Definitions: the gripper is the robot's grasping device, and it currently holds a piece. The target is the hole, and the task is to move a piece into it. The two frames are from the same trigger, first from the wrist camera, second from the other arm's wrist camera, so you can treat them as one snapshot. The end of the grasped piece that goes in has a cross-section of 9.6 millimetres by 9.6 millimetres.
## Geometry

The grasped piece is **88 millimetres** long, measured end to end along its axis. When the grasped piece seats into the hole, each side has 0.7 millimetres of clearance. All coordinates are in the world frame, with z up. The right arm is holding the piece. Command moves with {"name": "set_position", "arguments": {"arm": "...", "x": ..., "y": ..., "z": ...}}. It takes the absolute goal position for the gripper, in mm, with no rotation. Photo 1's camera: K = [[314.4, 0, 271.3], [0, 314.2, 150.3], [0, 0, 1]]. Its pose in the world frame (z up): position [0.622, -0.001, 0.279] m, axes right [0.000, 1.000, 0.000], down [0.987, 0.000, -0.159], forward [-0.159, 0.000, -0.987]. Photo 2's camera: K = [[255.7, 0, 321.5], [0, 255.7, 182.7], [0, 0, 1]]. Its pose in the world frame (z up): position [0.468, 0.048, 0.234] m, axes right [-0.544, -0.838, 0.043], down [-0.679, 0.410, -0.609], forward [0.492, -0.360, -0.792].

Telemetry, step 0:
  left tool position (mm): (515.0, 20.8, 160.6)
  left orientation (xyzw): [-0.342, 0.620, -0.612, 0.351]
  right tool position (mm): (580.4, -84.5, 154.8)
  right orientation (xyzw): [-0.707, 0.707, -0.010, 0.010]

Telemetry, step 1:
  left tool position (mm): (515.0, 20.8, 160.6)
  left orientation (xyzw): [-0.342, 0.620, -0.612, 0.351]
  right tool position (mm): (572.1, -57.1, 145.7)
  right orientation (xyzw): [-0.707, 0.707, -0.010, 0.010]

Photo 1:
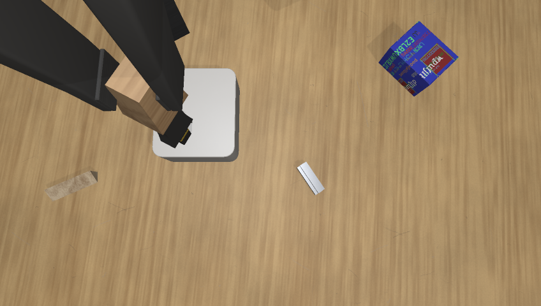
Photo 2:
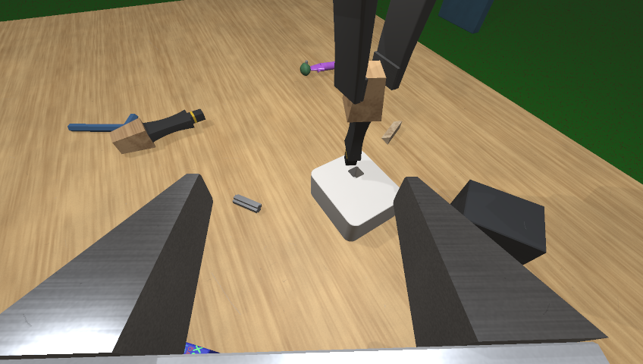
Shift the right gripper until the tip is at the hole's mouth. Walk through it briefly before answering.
Now at (572.1, -57.1, 145.7)
Move by (-9.1, -0.7, -6.2)
x: 572.1 - 9.1 = 563.0
y: -57.1 - 0.7 = -57.8
z: 145.7 - 6.2 = 139.5
=> {"name": "set_position", "arguments": {"arm": "right", "x": 563.0, "y": -57.8, "z": 139.5}}
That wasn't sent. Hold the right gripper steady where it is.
{"name": "set_position", "arguments": {"arm": "right", "x": 572.1, "y": -57.1, "z": 145.7}}
